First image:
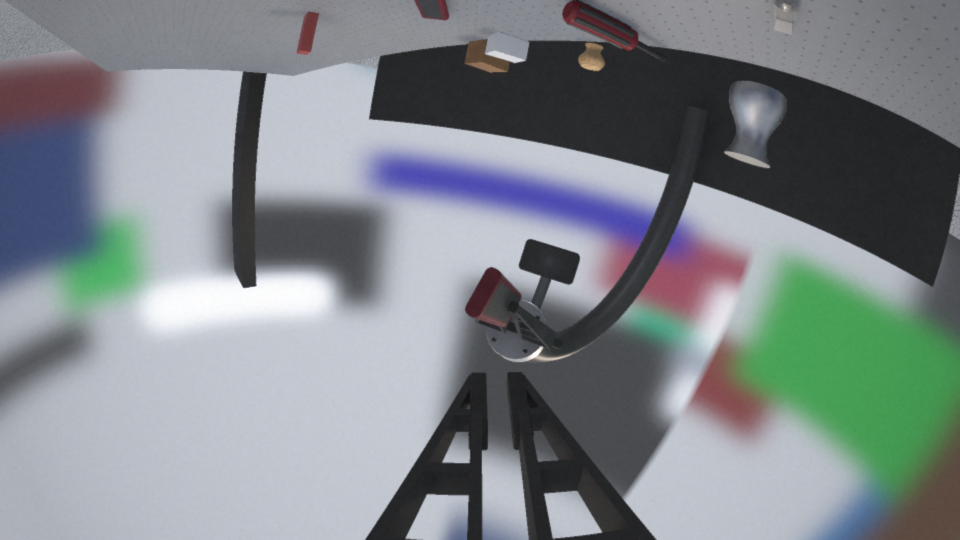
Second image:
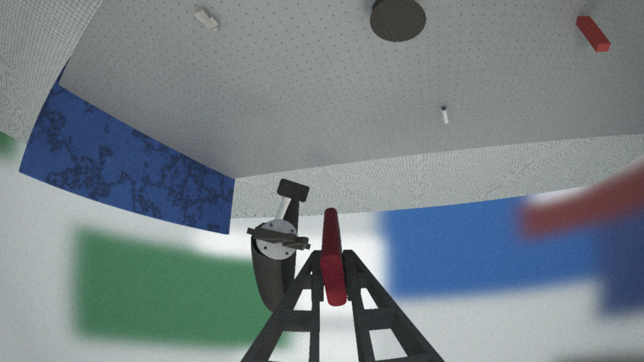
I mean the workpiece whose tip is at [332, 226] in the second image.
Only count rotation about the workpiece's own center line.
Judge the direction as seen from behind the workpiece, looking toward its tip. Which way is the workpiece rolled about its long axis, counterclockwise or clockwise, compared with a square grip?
Counterclockwise
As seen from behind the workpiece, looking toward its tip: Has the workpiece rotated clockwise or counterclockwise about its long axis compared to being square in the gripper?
Counterclockwise
